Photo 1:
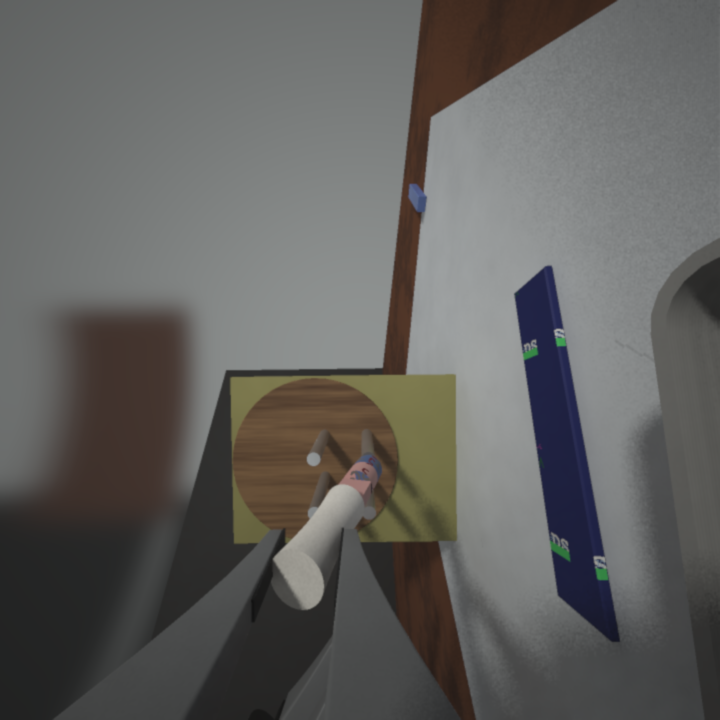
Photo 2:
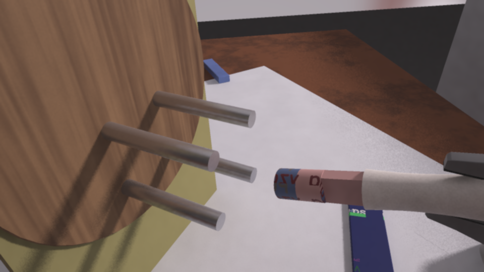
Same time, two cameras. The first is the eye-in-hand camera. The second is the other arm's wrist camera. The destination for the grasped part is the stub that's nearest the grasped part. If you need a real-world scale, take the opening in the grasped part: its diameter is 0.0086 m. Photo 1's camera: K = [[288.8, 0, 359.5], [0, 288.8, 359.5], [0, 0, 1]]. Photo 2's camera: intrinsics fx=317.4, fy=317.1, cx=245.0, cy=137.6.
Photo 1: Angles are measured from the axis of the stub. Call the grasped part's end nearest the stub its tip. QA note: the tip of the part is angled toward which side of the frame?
Right
